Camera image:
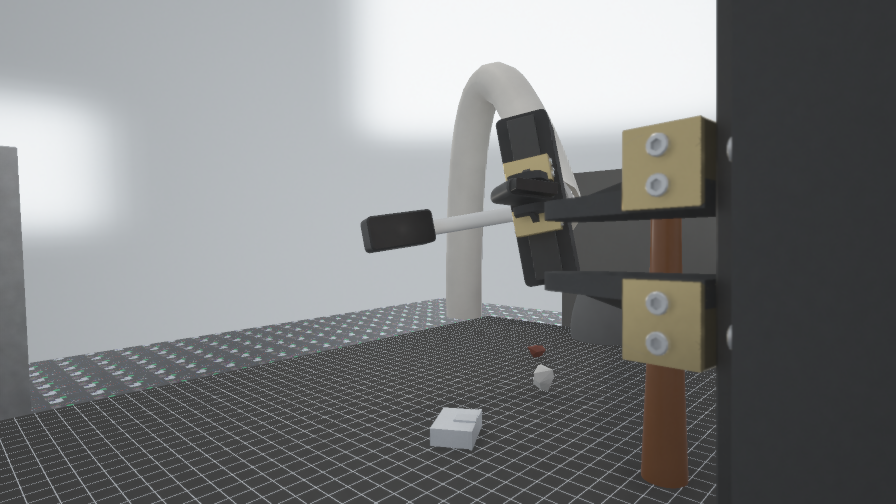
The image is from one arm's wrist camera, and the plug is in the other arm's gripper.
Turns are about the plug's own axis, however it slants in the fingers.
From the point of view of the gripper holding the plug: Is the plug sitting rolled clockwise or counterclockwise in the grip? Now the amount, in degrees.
counterclockwise, 16°
